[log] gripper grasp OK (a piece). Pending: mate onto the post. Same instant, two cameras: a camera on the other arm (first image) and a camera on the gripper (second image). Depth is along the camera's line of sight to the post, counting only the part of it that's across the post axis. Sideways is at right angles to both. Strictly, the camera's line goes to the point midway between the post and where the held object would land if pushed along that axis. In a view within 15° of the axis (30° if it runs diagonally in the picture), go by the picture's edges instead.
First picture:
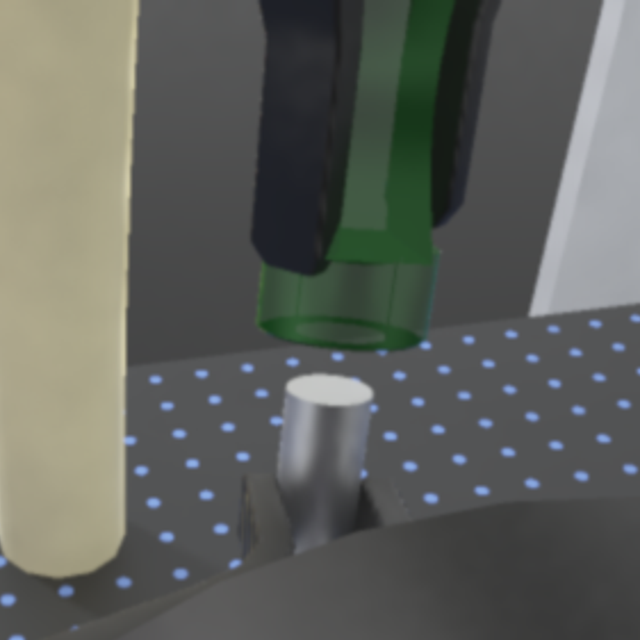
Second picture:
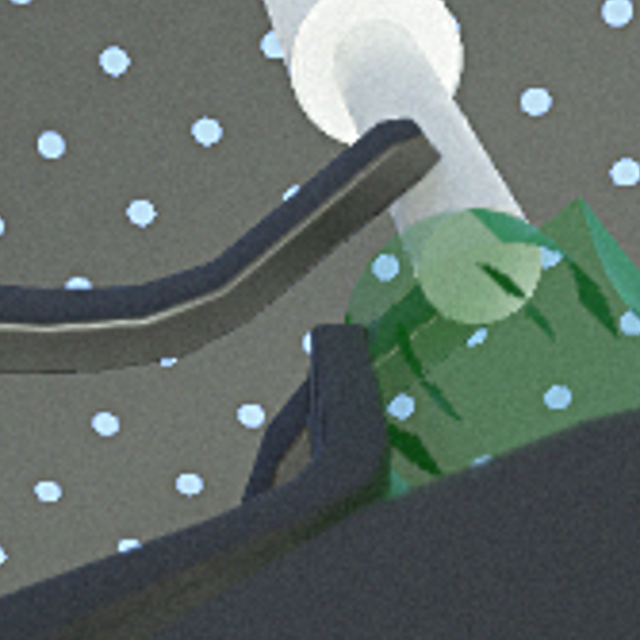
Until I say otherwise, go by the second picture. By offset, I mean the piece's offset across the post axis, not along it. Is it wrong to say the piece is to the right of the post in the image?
Yes
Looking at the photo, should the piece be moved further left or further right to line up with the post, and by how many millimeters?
Further right, 2.8 mm
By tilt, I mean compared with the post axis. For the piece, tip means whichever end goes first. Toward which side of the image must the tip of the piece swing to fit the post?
Right
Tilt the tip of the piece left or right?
Right
